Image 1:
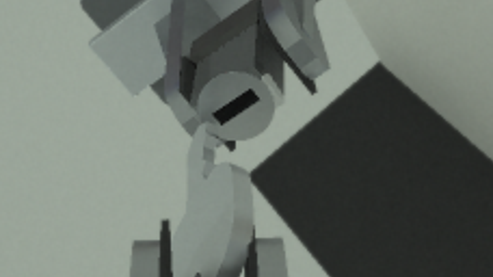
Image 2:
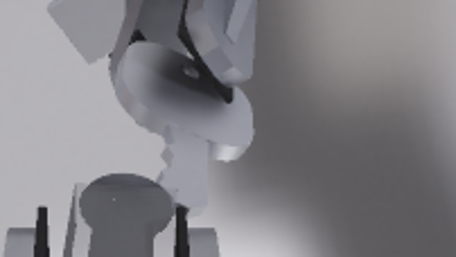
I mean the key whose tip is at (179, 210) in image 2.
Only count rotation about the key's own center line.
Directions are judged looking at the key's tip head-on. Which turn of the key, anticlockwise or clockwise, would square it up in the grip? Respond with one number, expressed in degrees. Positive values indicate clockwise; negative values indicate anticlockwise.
27.4
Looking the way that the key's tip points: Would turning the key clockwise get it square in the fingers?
no
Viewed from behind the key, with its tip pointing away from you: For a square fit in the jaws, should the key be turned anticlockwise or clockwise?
anticlockwise
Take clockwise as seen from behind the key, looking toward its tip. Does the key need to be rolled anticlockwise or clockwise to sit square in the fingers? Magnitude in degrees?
anticlockwise, 27.4°
